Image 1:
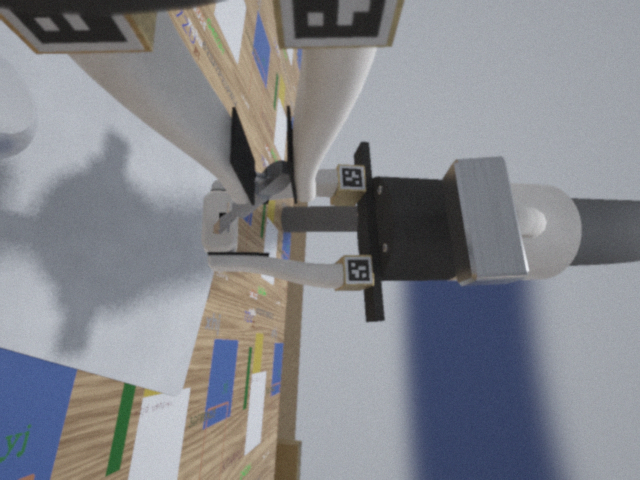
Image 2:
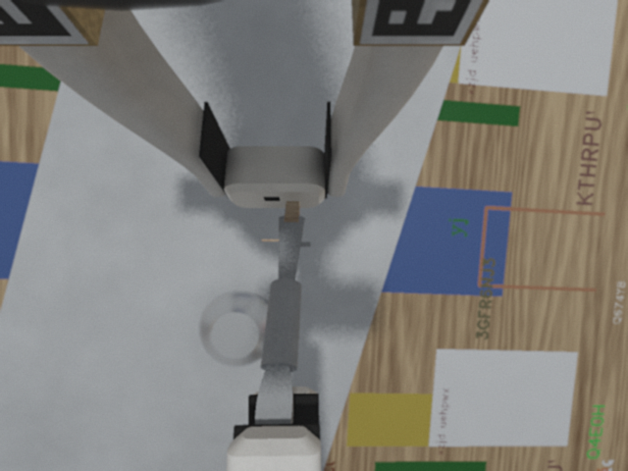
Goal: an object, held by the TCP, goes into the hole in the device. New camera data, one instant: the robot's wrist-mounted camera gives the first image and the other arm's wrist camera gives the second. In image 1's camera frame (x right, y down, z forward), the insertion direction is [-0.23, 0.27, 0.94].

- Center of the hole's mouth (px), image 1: (222, 217)
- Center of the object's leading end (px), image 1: (216, 229)
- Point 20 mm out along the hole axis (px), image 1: (220, 203)
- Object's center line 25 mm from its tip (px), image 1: (234, 214)
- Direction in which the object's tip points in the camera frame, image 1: [-0.57, 0.26, 0.78]
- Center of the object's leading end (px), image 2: (293, 204)
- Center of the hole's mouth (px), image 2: (271, 198)
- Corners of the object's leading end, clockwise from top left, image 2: (286, 200), (299, 200), (300, 207), (286, 207)
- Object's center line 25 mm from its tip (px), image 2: (288, 262)
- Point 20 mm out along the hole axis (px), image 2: (269, 254)
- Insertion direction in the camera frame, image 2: [0.00, -0.96, 0.29]
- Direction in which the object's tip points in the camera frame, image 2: [0.02, -0.78, 0.63]
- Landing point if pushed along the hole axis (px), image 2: (293, 202)
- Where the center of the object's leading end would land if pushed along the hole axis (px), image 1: (216, 229)
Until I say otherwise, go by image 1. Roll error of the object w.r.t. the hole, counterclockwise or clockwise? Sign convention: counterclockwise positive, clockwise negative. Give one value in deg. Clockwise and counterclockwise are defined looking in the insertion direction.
0
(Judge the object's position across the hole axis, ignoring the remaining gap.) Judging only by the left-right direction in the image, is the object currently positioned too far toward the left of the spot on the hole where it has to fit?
Yes
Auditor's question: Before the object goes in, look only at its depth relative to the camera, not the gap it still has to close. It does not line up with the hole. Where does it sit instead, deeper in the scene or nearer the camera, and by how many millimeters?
Nearer the camera, 6 mm
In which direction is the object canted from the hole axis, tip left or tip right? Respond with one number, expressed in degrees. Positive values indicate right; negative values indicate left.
-22
